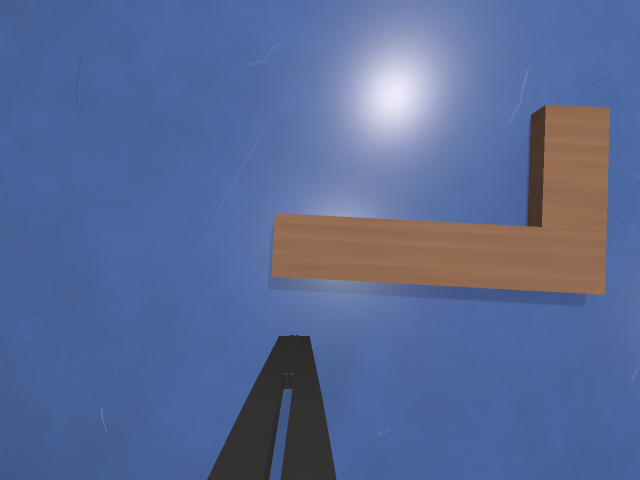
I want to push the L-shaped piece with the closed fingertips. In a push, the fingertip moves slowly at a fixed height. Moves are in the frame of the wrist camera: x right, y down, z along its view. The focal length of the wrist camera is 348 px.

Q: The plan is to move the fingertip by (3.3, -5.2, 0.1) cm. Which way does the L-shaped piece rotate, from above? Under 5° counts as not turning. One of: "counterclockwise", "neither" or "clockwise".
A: clockwise

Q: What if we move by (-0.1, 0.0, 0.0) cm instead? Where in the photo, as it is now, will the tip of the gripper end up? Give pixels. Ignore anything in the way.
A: (293, 341)

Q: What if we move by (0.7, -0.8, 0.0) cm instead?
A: (311, 324)

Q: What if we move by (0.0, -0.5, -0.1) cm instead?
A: (295, 330)
